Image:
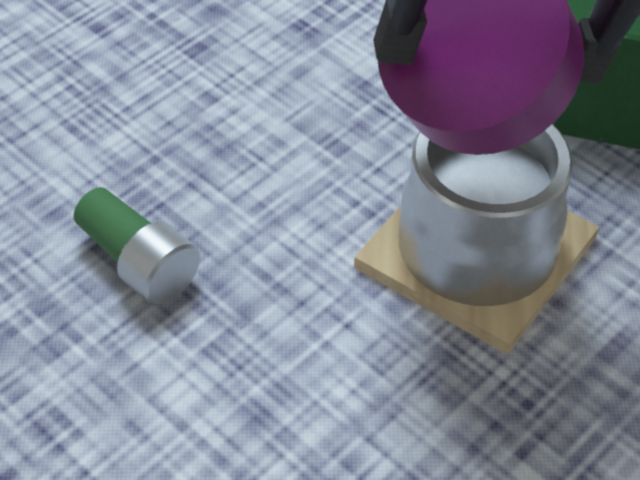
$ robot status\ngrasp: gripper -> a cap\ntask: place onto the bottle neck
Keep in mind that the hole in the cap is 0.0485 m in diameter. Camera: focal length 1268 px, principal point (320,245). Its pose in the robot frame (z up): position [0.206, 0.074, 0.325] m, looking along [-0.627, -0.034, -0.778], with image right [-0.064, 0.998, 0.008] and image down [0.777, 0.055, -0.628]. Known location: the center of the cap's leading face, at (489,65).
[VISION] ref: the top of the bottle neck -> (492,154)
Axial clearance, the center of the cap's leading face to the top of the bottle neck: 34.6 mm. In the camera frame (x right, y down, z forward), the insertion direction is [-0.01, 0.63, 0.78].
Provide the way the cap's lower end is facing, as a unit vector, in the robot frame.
[-0.36, 0.38, -0.85]

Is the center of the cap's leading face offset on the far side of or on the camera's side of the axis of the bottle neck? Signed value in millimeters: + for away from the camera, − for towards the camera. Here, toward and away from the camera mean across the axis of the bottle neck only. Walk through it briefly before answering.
Lower end at (489,65), bottle neck at (492,154)
Gap along the axis ≈ 34.6 mm
Pushed straight on, it lands at (476,150)
Its miss has a component of 1.6 px away from the camera
Scale that way ≈ 2.42 px/mm
Offset = 1.6 / 2.42 = 0.7 mm
=> +0.7

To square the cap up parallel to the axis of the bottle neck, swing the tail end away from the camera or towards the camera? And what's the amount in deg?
away, 25°

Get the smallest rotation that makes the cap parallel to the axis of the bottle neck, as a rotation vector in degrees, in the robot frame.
[-23, -22, 0]

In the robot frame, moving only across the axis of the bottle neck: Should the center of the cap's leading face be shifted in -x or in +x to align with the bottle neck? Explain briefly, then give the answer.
Move right ≈ 5.0 mm, along [0.13, 0.99, 0.00]
Move away from the camera ≈ -0.6 mm, along [-0.99, 0.13, 0.00]
x: 5.0 × 0.13 + -0.6 × -0.99 = 1.2 mm
=> +x

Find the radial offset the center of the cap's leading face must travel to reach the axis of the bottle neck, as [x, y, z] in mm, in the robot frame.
[1.3, 4.8, 0.0]
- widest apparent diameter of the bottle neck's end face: 155 px
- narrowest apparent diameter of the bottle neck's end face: 111 px
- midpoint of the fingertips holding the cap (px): (488,61)
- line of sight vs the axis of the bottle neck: 44°
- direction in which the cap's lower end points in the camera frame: [0.39, 0.28, 0.88]
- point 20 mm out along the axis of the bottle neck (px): (500,106)
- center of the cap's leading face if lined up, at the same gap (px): (506,69)
